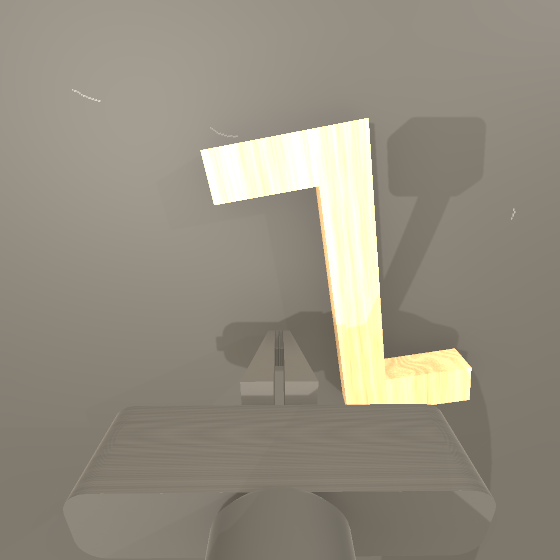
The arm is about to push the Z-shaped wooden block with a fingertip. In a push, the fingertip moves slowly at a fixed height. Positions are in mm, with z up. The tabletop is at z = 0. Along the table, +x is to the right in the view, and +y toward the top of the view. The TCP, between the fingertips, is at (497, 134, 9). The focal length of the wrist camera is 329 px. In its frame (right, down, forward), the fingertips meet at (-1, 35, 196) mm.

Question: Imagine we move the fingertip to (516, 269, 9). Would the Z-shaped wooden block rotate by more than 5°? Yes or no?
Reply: Yes

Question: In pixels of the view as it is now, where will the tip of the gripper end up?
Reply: (321, 74)

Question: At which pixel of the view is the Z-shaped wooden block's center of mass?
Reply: (352, 287)

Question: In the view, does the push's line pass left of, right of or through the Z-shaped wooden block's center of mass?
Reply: Left of it
